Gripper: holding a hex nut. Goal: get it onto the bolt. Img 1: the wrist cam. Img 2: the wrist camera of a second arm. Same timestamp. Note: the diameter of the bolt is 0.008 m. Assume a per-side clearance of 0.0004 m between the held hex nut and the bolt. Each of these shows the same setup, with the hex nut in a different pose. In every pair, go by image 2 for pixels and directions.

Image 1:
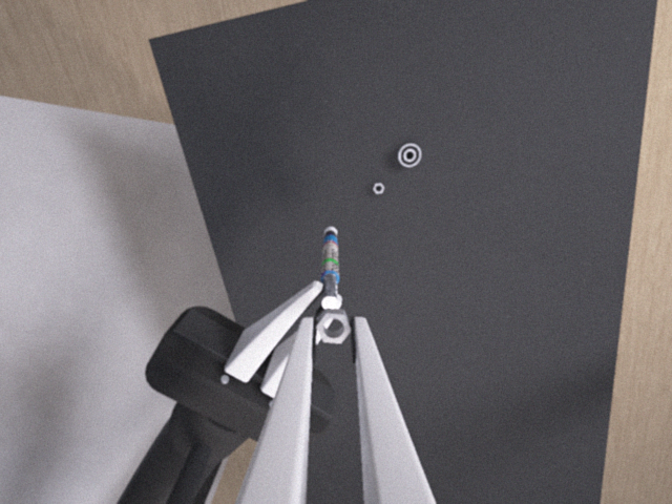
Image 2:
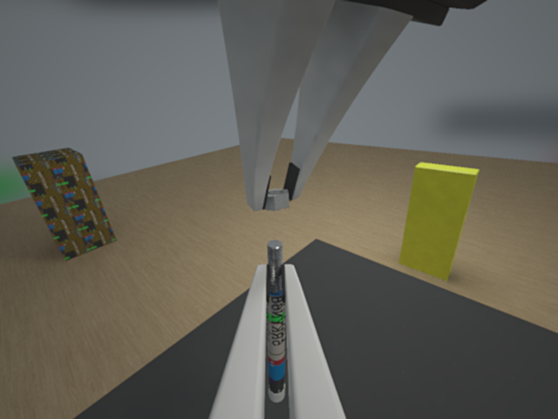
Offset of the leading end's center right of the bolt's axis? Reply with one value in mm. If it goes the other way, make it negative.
0.5
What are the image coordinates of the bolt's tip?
(274, 243)

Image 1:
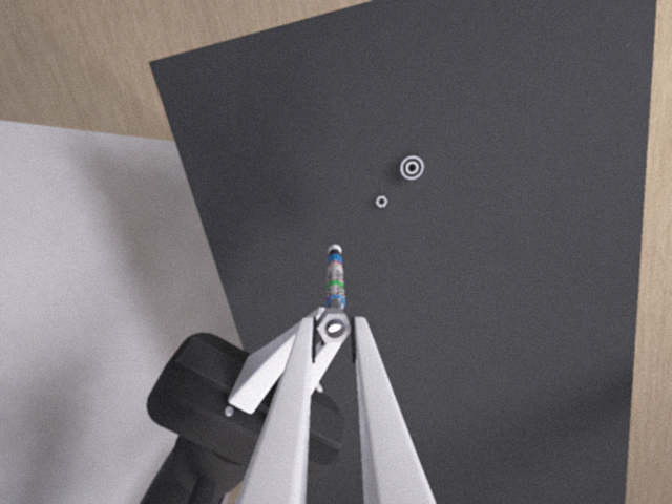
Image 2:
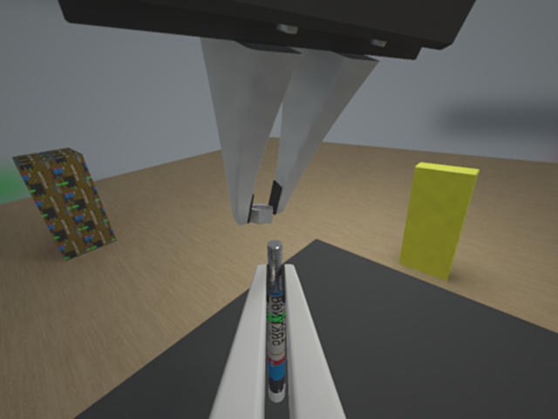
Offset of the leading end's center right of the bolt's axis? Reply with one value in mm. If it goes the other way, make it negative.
-7.4
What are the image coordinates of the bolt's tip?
(274, 243)

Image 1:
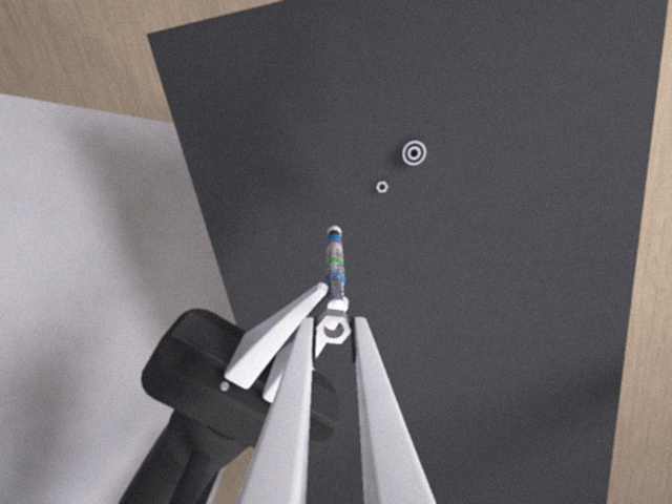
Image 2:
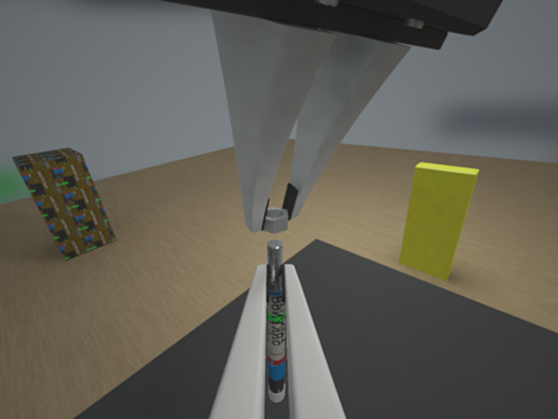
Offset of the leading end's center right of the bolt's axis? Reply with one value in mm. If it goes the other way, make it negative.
-0.4
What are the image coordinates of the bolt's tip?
(274, 243)
